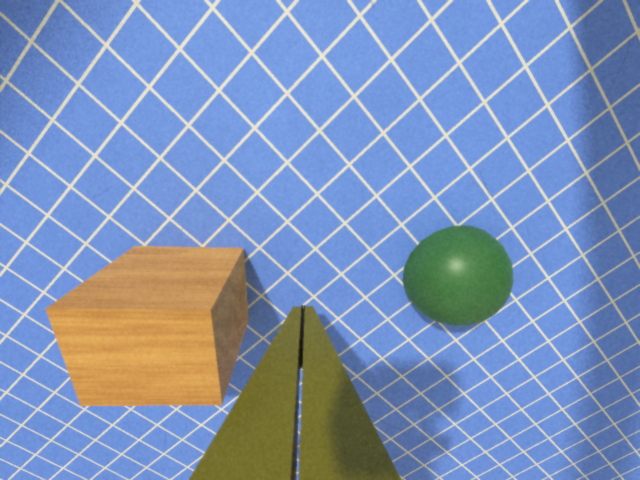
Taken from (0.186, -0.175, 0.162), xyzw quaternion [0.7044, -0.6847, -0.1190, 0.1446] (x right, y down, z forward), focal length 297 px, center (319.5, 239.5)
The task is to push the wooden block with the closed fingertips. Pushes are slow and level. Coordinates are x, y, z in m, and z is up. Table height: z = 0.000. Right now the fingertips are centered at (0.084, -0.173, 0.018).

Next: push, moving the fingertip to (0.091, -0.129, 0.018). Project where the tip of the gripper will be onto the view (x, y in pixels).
(225, 301)

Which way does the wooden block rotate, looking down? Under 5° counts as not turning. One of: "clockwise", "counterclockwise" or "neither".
neither
